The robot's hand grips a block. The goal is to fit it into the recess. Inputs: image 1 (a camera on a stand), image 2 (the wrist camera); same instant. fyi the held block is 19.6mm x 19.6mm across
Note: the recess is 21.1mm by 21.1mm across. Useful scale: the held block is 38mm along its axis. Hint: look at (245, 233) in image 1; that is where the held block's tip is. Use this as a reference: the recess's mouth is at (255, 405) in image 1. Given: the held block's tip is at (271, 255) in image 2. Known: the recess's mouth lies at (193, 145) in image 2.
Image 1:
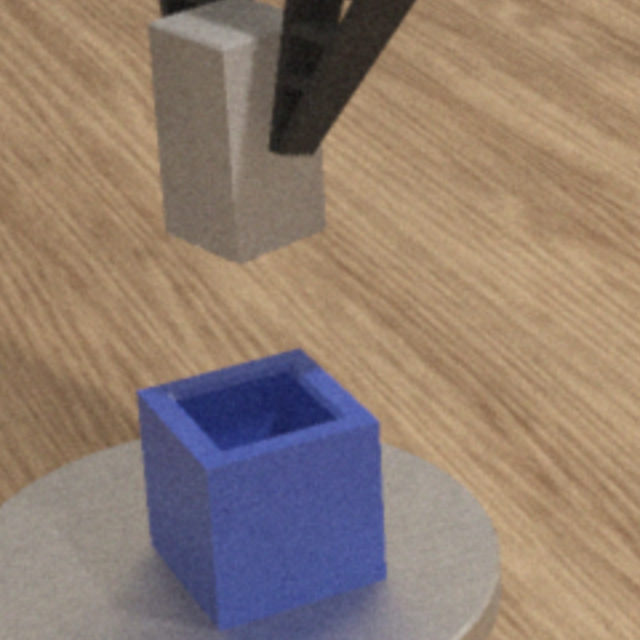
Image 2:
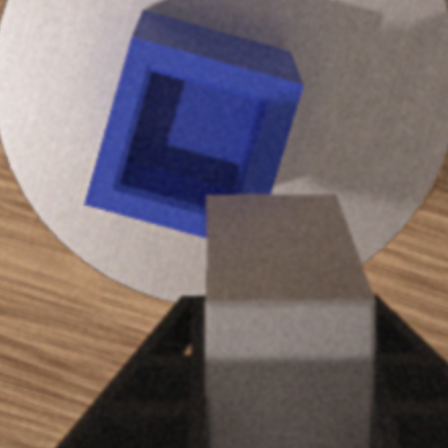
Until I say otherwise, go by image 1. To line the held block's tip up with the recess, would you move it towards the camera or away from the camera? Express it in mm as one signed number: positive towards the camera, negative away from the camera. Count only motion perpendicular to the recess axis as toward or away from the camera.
15.9
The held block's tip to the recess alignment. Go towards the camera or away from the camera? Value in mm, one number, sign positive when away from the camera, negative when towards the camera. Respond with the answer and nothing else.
-15.9
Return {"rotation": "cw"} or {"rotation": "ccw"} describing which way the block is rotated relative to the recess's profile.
{"rotation": "ccw"}
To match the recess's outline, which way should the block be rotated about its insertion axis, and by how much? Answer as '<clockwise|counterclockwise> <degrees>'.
clockwise 16
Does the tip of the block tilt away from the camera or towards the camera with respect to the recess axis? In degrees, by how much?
0°
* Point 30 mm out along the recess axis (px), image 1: (244, 244)
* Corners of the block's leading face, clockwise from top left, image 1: (170, 234), (252, 202), (322, 231), (239, 265)
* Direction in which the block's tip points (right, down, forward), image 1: [0.04, 0.91, 0.40]
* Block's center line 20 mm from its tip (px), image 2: (279, 313)
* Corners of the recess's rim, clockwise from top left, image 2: (151, 72), (268, 104), (234, 217), (118, 185)
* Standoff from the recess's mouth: 24.9 mm
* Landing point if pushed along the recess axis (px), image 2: (263, 201)
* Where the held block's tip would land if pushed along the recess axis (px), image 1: (255, 362)
